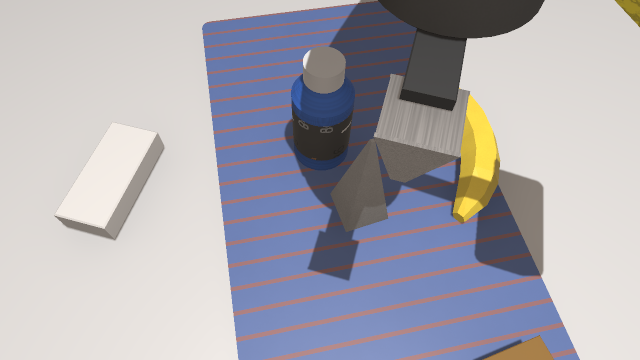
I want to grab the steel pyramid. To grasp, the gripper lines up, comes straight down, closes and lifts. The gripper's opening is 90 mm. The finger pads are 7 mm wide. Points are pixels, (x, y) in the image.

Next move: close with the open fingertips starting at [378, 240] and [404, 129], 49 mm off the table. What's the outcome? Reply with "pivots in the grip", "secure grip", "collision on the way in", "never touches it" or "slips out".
never touches it
